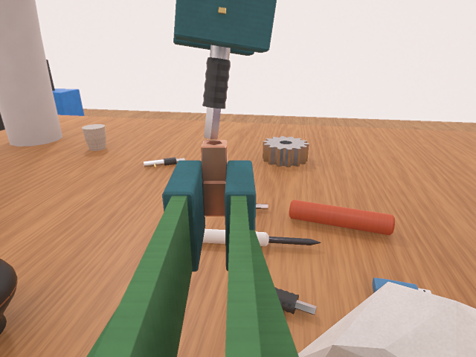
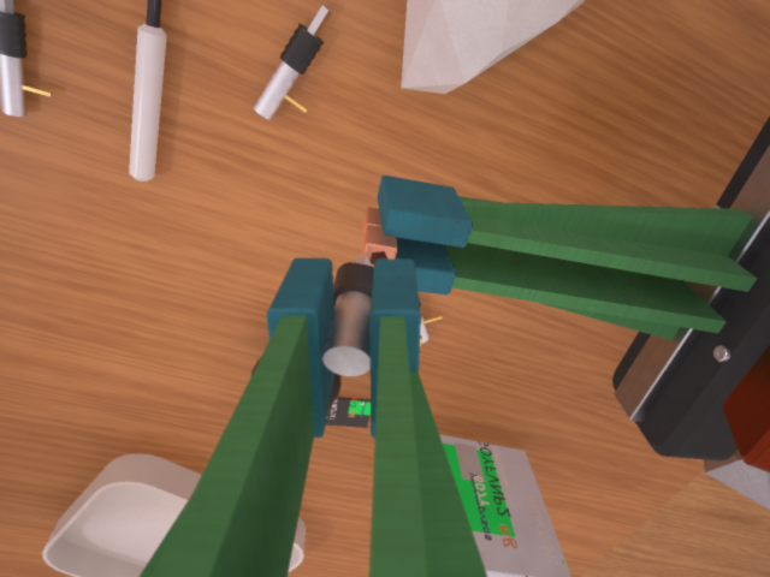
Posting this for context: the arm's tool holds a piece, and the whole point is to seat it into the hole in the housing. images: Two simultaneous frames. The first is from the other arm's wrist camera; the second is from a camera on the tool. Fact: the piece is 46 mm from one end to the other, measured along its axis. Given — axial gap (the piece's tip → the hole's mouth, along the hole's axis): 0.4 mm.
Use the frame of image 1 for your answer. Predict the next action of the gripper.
Swing the piece's back end 8 degrees left and 3 degrees toward the camera, pivoting on its tip. Shift the piece 1.1 mm right and 4.3 mm toward the camera. Then guide it straight in.
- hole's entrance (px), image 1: [214, 142]
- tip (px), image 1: [210, 138]
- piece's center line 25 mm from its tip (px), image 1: [219, 55]
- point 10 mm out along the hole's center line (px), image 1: [213, 110]
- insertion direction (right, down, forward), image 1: [0.00, 0.93, 0.36]
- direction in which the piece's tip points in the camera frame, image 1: [-0.13, 0.95, 0.29]
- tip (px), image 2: [361, 262]
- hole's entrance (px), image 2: [379, 259]
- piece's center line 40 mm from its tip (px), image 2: [349, 344]
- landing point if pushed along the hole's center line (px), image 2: [361, 261]
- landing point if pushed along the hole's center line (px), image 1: [210, 139]

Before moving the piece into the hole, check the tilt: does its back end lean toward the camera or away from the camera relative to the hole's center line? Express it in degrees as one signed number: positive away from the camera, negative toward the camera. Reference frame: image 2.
-8

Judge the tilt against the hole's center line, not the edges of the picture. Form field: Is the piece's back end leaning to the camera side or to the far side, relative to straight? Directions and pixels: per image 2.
The back end leans 8° to the camera side.
